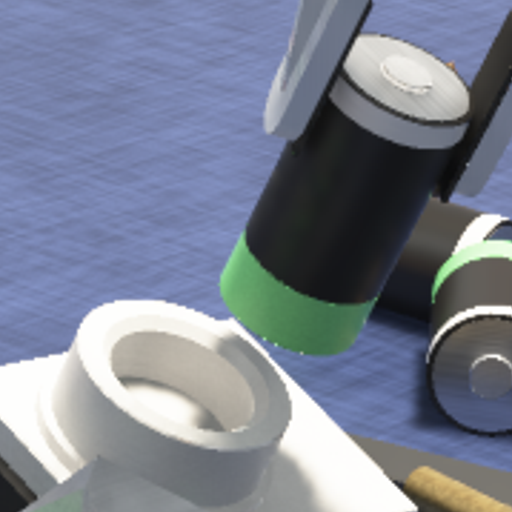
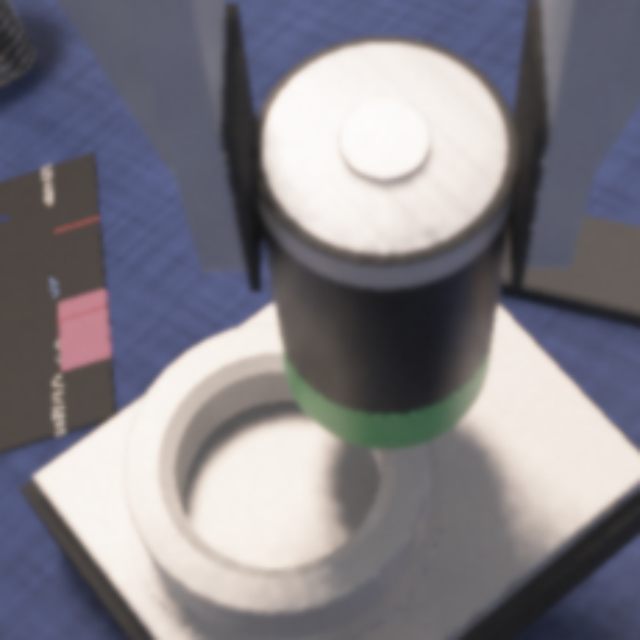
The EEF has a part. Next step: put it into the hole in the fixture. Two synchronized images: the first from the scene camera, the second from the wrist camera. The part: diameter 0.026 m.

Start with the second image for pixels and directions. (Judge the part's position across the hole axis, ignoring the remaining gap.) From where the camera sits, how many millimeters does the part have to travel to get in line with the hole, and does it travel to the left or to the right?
15.3 mm, to the left
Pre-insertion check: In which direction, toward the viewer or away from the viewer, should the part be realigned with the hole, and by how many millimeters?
Toward the viewer, 8.4 mm
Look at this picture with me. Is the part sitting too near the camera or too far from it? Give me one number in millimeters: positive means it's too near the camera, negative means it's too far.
-8.4 mm
